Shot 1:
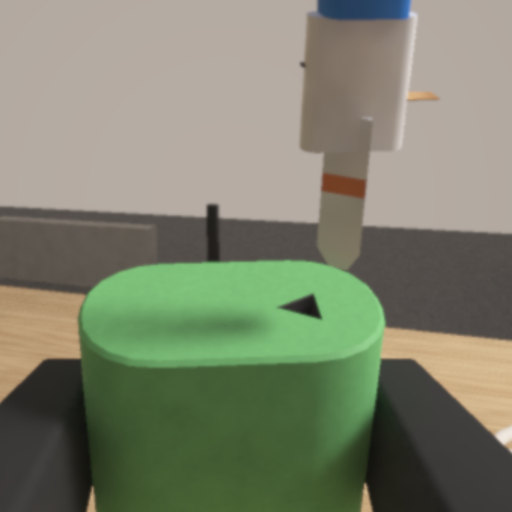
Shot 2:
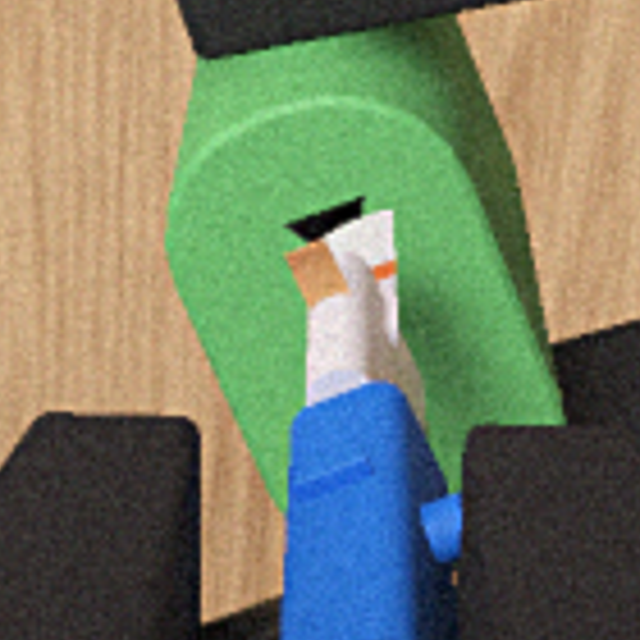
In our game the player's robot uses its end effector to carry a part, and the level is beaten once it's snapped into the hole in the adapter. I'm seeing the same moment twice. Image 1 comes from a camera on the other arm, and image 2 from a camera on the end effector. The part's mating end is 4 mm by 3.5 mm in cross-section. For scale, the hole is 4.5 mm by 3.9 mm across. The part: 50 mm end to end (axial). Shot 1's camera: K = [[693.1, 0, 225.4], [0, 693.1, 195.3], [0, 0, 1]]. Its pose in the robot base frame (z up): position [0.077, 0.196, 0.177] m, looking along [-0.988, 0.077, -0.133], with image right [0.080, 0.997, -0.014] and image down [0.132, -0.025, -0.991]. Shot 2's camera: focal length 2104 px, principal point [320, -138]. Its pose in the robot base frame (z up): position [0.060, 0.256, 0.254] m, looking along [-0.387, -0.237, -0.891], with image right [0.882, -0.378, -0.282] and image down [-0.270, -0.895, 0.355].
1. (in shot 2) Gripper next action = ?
Roll the part 2 deg clockwise, as seen from its rear end. Move the part 2 mm left and 3 mm away from the camera. Then slide it straight in.
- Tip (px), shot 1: [339, 265]
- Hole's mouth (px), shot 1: [304, 306]
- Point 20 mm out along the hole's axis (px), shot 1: [316, 117]
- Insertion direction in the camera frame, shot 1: [-0.01, 0.91, 0.41]
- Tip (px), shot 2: [365, 225]
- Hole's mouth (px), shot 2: [333, 232]
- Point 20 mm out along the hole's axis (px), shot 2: [330, 415]
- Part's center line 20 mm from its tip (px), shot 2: [368, 421]
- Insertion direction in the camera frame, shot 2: [0.01, -0.26, 0.97]
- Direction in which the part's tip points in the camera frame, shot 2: [0.01, -0.26, 0.97]
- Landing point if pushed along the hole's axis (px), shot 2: [364, 176]
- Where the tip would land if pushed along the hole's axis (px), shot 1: [334, 322]
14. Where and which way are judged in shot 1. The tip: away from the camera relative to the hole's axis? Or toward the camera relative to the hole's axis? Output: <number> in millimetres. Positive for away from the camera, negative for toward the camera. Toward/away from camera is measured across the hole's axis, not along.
-2
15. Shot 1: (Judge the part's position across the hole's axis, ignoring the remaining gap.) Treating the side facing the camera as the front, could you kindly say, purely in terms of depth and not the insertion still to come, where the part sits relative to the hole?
In front of it
